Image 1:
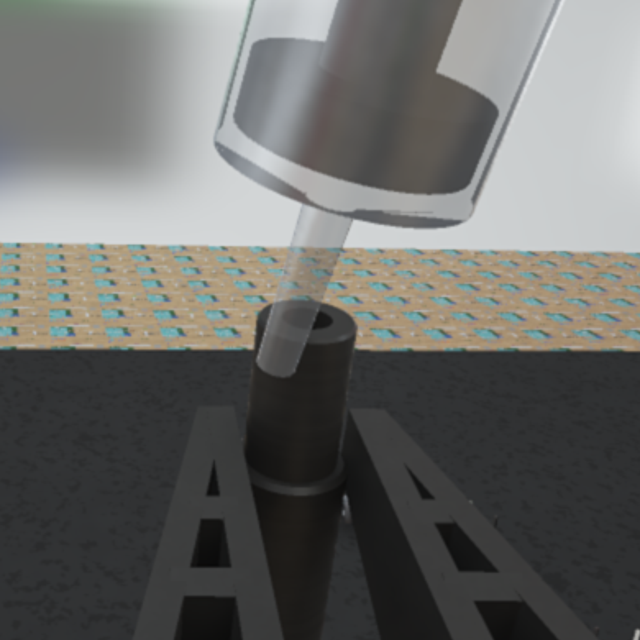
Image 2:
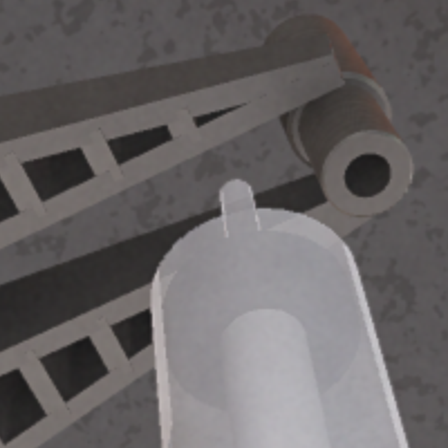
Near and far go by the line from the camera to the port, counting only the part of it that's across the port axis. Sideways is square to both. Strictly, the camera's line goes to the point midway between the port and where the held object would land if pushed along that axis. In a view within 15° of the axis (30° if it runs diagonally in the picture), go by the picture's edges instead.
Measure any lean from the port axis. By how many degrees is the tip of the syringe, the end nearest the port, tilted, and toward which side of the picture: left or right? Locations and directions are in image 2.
5° to the right

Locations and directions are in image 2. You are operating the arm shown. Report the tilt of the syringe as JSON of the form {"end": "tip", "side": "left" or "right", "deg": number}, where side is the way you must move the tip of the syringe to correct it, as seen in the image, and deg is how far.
{"end": "tip", "side": "left", "deg": 5}

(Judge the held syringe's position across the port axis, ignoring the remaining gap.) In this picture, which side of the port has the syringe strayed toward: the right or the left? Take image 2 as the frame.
It has strayed toward the left.

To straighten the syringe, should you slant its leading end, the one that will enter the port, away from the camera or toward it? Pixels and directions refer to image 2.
away

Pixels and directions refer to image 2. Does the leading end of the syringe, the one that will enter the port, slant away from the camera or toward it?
toward

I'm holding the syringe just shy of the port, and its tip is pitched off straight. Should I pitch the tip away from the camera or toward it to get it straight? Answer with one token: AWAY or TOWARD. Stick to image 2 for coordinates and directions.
AWAY
